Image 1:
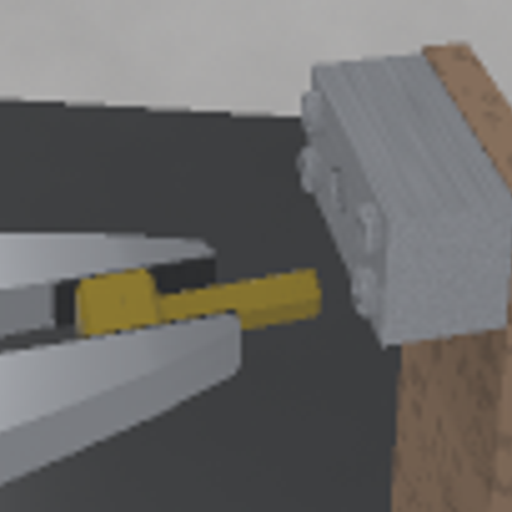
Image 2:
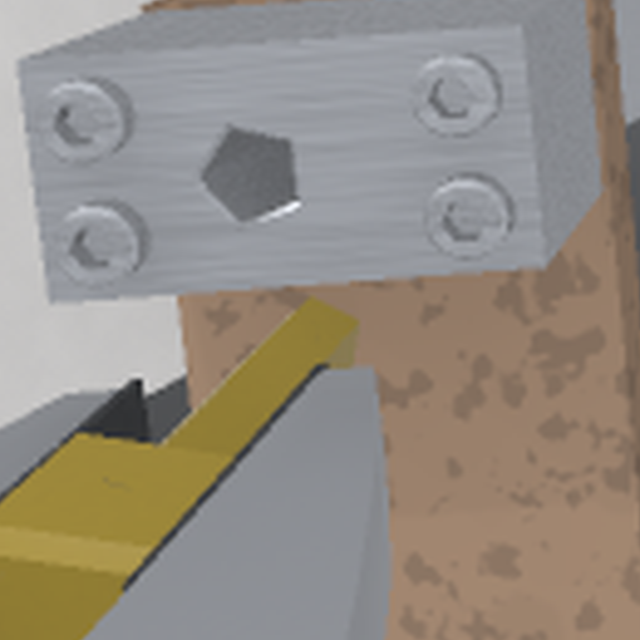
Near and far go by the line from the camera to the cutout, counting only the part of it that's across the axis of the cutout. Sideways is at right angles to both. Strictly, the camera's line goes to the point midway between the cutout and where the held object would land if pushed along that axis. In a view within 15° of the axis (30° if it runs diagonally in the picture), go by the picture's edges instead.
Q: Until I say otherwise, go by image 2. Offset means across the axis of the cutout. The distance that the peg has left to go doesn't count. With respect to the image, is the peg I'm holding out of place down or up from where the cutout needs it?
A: down
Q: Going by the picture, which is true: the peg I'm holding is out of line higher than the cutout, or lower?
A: lower
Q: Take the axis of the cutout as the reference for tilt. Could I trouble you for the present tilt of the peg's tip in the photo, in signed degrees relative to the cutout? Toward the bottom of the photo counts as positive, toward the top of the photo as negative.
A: -2.1°
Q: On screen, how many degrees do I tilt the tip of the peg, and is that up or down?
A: 2.1°, down
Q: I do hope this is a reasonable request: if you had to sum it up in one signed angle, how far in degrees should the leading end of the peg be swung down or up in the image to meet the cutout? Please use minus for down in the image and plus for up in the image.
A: -2.1°
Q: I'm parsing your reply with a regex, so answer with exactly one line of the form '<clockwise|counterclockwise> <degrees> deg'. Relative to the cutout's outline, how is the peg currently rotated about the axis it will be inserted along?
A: clockwise 15.4 deg
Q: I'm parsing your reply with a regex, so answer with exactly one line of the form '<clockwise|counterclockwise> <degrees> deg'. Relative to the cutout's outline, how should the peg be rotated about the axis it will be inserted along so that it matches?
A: counterclockwise 15.4 deg
